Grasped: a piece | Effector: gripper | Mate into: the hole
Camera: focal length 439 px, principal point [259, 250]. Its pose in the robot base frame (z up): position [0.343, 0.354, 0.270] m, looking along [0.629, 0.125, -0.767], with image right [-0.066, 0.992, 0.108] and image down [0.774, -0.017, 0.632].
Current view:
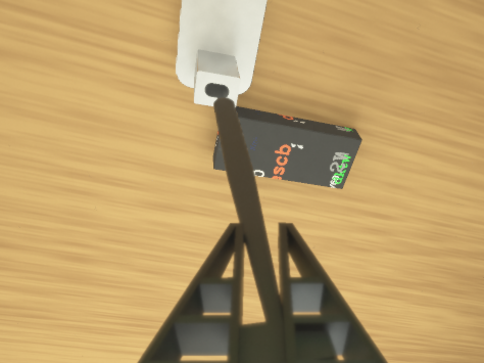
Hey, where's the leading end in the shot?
[222, 99]
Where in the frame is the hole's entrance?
[216, 90]
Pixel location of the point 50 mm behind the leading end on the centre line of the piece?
[237, 161]
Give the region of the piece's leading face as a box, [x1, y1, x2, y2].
[216, 97, 229, 102]
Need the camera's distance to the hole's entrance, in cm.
23.8 cm
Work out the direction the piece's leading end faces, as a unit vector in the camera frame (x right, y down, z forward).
[-0.15, -0.64, 0.76]
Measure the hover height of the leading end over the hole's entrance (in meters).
0.054 m
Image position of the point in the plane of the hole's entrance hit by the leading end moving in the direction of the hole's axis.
[217, 58]
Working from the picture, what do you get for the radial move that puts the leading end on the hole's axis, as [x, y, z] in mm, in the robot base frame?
[15.5, -0.4, 0.0]
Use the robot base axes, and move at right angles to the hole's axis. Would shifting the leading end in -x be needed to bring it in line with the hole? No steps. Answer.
No
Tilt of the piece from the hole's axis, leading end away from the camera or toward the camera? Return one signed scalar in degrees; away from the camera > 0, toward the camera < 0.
-1
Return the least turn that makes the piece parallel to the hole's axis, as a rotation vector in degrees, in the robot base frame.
[3, 0, 0]
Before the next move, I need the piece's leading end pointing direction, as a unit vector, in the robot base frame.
[-0.01, -0.05, -1.00]
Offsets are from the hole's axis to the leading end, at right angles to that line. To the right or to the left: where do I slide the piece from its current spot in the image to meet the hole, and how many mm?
To the left, 2 mm
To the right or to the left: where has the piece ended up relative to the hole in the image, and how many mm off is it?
To the right, 2 mm
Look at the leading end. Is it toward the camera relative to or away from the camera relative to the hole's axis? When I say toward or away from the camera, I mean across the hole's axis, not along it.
Toward
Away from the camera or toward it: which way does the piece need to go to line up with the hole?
away
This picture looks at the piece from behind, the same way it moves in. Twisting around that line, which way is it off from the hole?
Counterclockwise.
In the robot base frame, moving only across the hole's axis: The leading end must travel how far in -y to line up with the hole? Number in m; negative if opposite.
0.000
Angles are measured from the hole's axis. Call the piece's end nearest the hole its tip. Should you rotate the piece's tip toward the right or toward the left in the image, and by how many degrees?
Toward the right, 3°
